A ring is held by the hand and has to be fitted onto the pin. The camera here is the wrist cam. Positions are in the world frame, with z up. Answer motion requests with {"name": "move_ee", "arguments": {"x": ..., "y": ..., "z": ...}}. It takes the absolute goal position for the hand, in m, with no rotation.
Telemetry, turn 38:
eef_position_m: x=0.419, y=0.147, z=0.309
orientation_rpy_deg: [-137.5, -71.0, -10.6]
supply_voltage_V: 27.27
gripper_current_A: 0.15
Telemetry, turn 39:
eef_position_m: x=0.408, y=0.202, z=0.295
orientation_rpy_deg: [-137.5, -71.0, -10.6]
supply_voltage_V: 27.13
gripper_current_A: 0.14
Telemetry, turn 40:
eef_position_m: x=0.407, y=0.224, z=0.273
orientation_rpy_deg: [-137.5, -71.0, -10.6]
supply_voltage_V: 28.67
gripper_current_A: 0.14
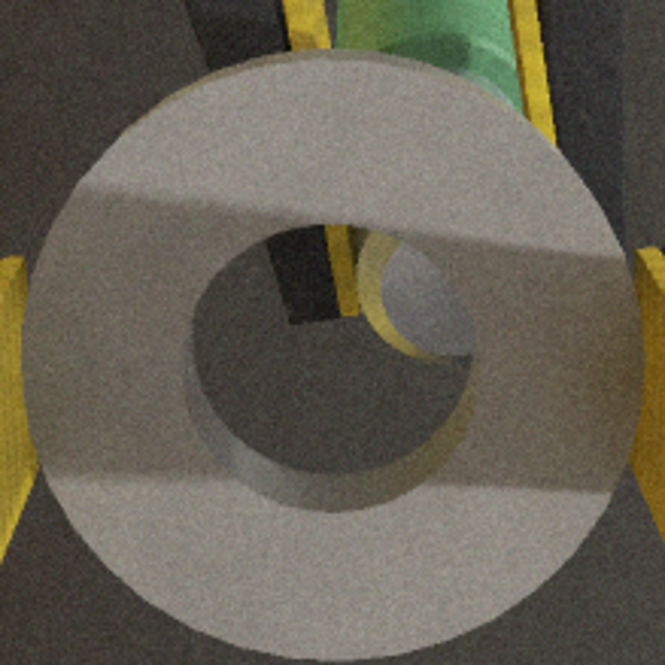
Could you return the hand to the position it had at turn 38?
{"name": "move_ee", "arguments": {"x": 0.419, "y": 0.147, "z": 0.309}}

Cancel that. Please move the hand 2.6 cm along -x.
{"name": "move_ee", "arguments": {"x": 0.381, "y": 0.224, "z": 0.273}}
